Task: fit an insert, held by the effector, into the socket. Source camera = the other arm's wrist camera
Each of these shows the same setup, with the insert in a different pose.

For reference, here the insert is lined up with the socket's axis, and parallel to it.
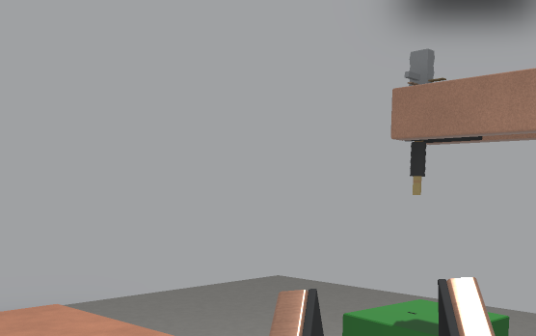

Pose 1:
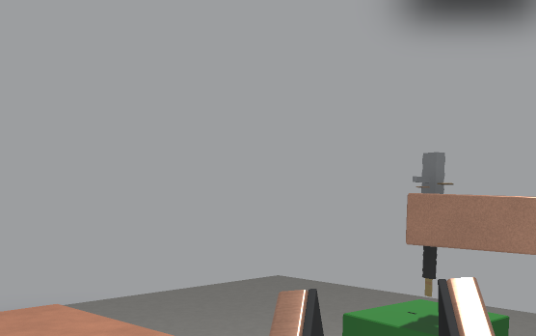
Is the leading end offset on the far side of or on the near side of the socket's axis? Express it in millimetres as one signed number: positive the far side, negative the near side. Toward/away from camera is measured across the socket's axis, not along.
-5.4
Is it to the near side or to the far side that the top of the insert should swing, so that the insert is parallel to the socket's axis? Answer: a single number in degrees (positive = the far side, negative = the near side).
0.3

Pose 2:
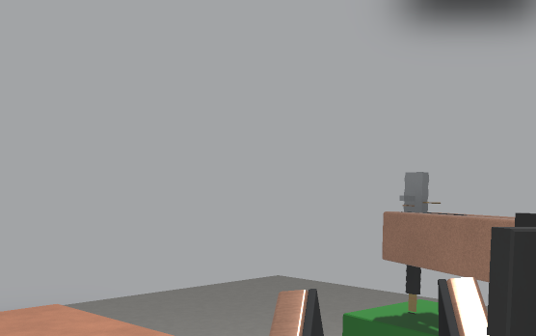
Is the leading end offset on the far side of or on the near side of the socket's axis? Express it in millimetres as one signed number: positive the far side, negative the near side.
-0.1
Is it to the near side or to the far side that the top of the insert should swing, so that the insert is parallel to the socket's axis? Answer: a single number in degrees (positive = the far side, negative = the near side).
-0.2
